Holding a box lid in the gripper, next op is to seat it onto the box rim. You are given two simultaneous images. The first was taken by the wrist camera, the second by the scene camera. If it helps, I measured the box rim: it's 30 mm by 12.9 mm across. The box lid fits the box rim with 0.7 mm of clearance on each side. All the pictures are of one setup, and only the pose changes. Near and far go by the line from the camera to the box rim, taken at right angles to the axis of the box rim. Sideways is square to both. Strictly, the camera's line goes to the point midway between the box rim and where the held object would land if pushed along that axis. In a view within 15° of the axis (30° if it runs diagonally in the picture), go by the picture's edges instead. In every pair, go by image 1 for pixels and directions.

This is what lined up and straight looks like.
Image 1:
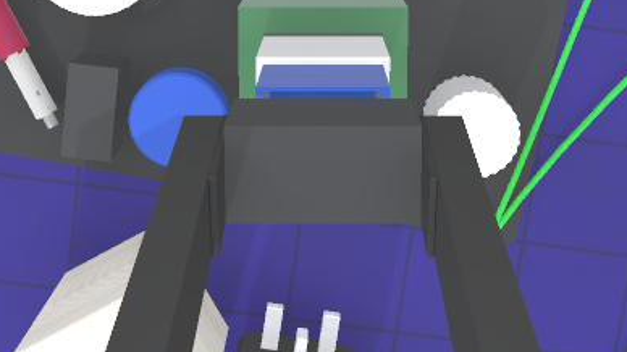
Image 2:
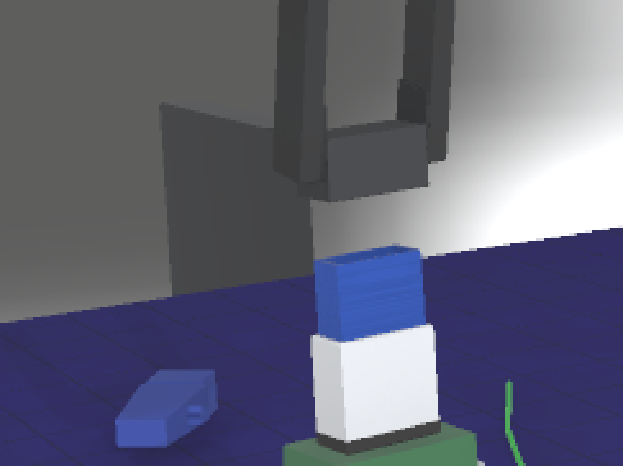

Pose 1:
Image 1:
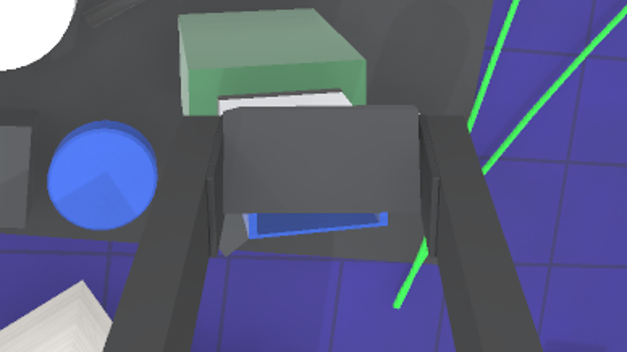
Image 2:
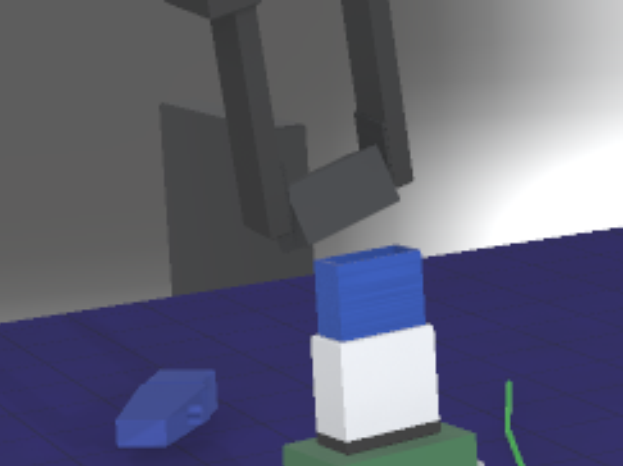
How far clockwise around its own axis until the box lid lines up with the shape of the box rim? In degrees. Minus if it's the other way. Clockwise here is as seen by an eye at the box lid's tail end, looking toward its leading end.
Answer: -1

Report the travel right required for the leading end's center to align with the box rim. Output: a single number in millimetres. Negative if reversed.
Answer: -6

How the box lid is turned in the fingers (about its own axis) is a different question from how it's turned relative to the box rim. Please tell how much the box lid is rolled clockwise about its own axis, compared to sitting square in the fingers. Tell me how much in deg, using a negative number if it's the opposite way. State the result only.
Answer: -1
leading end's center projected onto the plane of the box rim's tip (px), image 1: [319, 140]
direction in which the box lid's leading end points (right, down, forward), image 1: [0.06, 0.11, 0.99]
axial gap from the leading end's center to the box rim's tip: 7 mm

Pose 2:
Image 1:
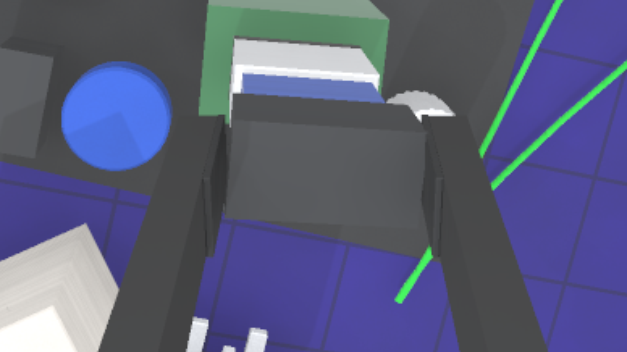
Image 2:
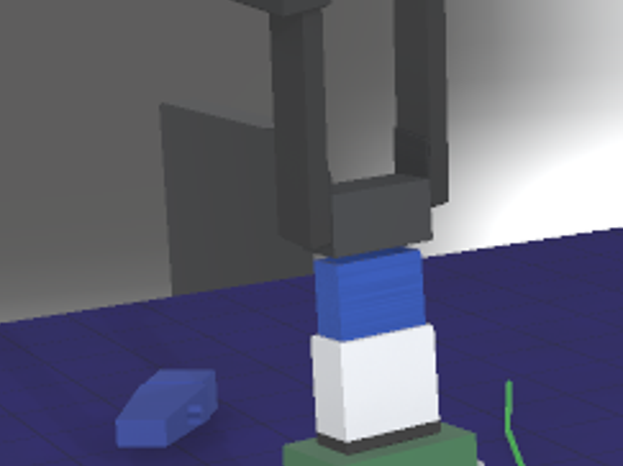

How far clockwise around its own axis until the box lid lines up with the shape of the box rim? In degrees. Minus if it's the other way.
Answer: 0

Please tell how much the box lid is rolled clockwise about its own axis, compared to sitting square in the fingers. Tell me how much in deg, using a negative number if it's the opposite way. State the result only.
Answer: 6
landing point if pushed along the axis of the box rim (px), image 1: [315, 137]
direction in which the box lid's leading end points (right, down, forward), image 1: [-0.11, -0.13, 0.99]
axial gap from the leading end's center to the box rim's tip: 3 mm

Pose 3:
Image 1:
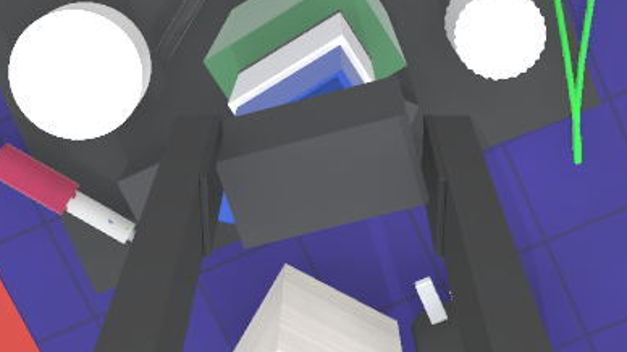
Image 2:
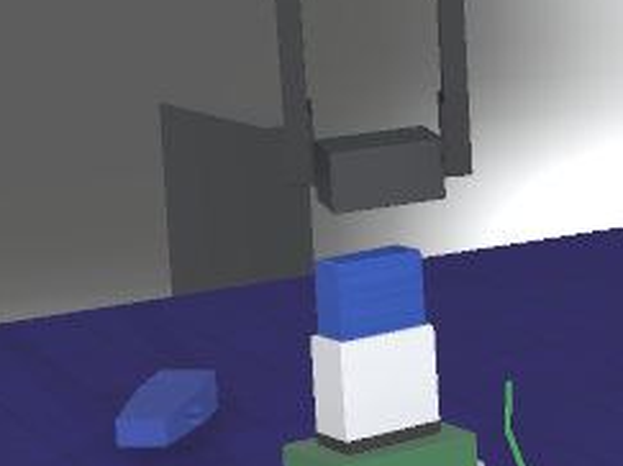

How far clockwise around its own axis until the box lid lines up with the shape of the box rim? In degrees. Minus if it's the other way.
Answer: -17

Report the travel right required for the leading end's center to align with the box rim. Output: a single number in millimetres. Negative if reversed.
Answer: -5

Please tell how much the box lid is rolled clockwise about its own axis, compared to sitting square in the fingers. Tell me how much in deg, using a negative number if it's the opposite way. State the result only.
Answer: -16
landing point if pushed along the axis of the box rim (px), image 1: [323, 112]
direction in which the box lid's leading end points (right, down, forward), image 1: [0.00, -0.26, 0.96]
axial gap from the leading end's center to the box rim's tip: 16 mm
